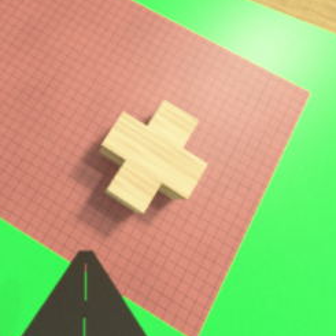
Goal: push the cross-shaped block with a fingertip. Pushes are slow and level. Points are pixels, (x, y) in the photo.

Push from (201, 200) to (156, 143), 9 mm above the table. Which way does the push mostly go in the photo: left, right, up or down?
up

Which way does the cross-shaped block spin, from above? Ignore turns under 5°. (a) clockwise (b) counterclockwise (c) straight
b
